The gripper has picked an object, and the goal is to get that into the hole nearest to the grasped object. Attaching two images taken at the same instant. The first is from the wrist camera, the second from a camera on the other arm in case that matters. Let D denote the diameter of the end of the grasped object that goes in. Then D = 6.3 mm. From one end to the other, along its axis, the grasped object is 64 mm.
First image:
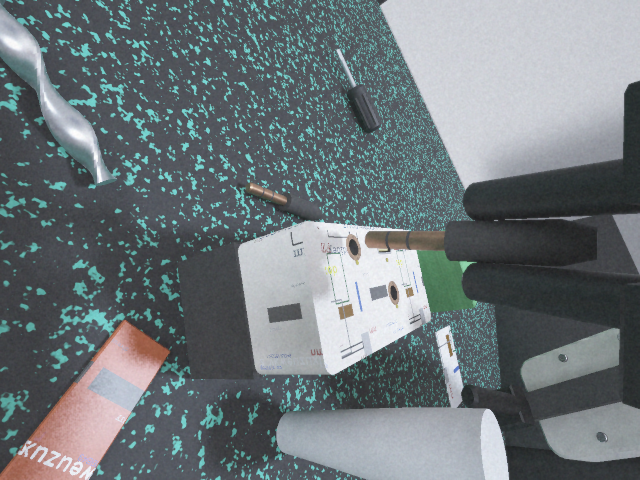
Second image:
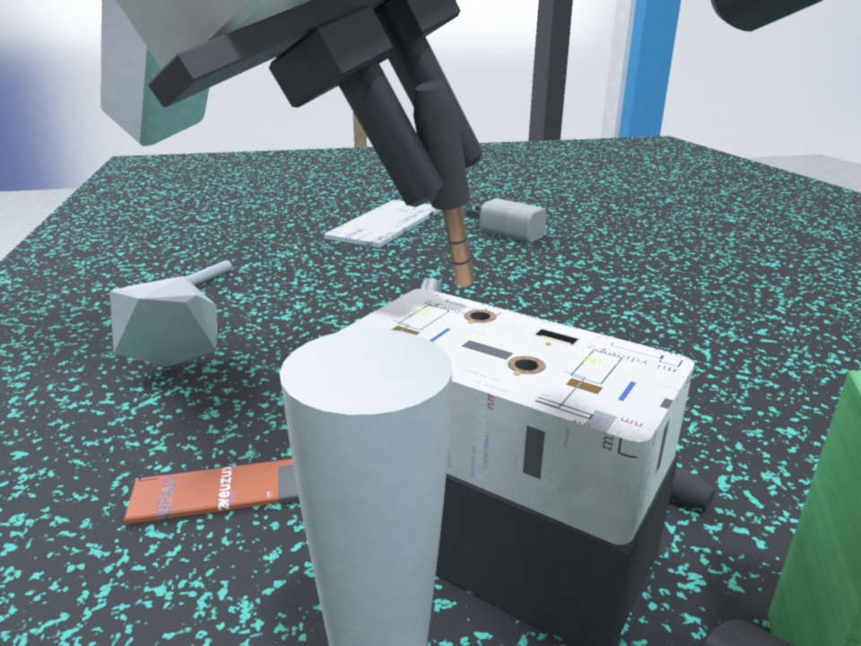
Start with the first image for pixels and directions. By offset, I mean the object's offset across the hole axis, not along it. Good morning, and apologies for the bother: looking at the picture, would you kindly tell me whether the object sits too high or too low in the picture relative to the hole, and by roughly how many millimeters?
Too high, by 1 mm
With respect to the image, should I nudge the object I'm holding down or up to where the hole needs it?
down
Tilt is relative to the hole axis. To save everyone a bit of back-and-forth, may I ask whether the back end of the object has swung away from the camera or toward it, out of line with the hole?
Toward
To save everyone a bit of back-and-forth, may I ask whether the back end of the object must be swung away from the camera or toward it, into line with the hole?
Away
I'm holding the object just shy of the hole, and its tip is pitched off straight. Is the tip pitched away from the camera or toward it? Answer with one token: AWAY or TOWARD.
AWAY
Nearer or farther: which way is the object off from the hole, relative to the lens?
Nearer
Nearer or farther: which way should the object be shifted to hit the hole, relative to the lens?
Farther
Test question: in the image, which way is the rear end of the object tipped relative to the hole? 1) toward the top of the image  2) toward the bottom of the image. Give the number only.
2
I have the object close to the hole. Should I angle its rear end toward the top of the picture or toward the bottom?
Top
